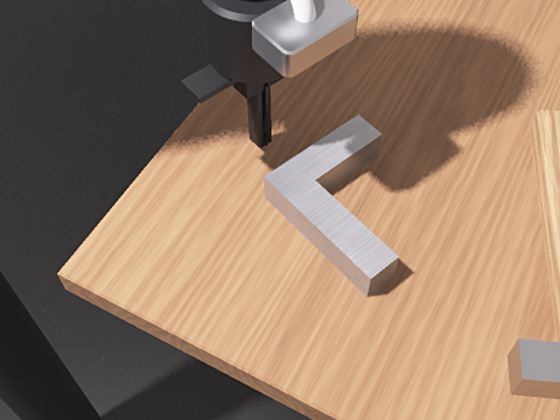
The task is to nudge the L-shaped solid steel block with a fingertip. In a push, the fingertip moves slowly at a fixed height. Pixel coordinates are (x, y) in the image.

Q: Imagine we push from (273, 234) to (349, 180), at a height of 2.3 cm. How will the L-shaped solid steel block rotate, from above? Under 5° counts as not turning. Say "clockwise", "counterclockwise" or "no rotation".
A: no rotation
